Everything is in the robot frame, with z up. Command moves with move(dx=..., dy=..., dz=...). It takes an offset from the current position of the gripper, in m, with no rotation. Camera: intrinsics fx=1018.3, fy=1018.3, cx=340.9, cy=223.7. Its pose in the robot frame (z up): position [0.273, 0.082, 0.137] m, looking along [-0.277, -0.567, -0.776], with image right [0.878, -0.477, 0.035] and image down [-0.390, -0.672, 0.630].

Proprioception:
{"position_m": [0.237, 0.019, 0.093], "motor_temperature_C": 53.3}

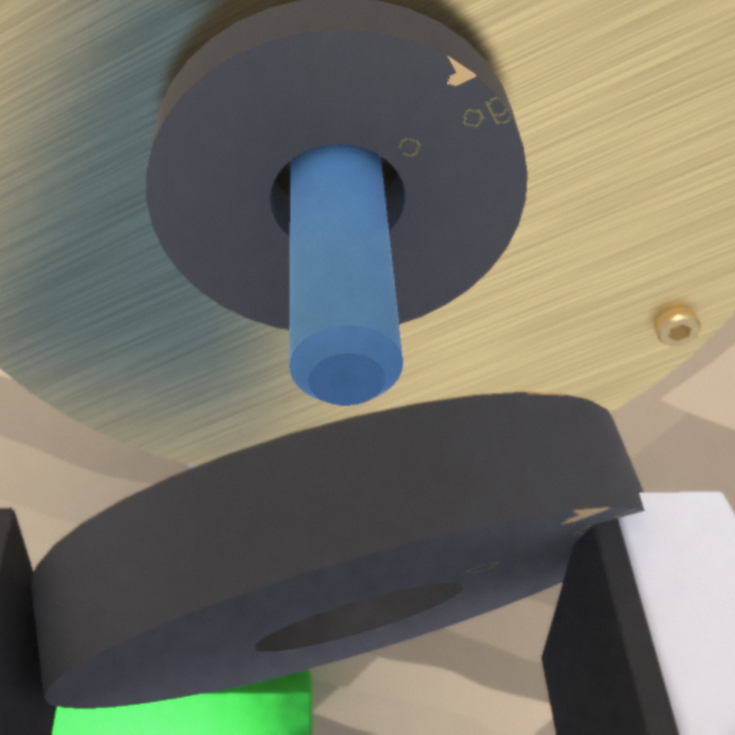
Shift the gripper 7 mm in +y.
move(dx=0.000, dy=0.007, dz=0.000)

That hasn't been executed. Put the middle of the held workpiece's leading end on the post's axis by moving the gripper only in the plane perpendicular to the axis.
move(dx=-0.002, dy=-0.007, dz=0.000)
